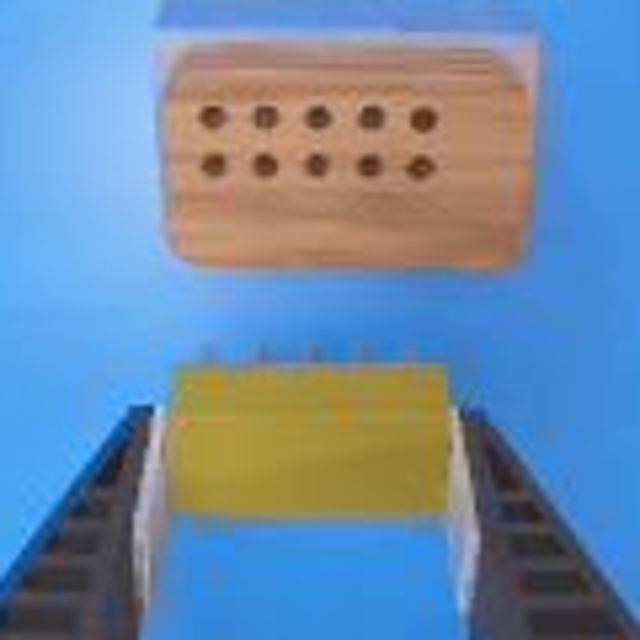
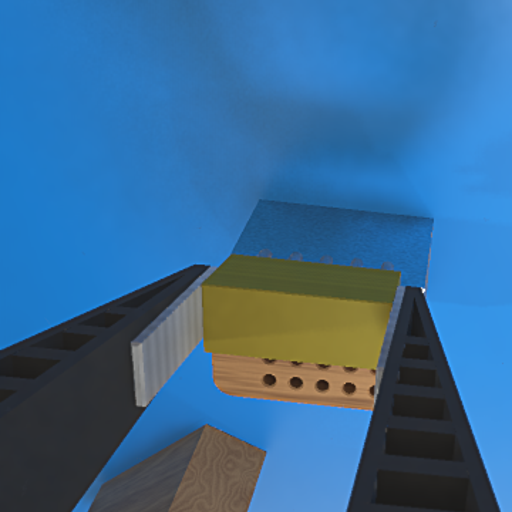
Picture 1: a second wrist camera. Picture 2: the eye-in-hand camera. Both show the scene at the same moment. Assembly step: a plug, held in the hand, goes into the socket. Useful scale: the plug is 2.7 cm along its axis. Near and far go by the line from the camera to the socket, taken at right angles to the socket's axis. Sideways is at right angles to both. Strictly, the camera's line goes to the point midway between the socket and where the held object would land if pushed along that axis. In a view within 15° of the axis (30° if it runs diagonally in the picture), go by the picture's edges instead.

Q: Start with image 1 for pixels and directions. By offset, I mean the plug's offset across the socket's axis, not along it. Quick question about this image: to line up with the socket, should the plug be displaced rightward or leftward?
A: It should be displaced rightward.
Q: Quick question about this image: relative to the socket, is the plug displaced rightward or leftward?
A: It's displaced leftward.
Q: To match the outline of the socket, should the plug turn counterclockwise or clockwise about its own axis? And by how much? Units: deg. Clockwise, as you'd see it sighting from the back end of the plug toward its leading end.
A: 0°
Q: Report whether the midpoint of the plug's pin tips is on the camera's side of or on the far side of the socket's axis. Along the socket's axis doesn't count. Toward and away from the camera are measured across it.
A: far side
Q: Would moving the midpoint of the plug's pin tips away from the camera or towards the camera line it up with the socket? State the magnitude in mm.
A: towards, 36.8 mm
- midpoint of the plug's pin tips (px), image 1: (306, 373)
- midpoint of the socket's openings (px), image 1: (318, 144)
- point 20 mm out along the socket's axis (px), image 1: (318, 193)
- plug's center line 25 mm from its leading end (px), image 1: (306, 462)
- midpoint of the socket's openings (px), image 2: (322, 374)
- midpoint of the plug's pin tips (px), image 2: (326, 274)
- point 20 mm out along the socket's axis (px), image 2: (303, 422)
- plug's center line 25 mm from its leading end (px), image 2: (298, 324)
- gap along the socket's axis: 7.0 mm
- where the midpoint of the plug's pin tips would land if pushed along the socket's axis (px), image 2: (332, 262)
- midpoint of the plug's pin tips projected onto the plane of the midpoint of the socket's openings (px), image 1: (307, 352)
